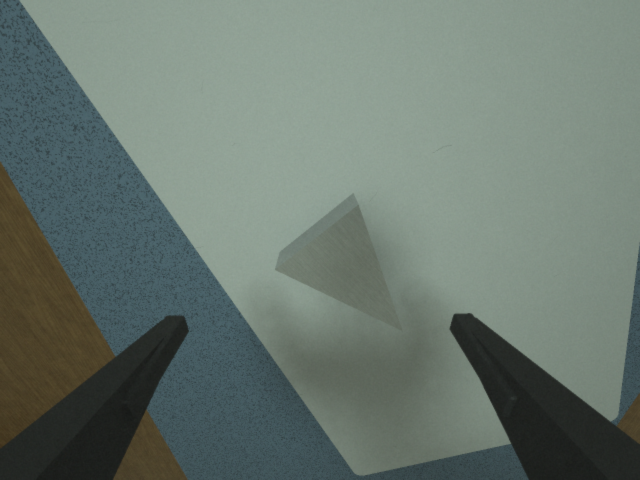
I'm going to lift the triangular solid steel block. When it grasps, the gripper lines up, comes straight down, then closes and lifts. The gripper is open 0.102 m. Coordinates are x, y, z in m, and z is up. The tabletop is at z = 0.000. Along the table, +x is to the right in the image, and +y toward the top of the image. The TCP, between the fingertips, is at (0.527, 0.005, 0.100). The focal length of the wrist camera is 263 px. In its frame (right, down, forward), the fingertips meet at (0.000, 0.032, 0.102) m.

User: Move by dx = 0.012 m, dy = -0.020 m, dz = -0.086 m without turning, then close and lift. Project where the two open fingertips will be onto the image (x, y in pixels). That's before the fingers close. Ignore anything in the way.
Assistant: (264, 257) and (407, 256)

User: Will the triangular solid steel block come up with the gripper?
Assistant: Yes.
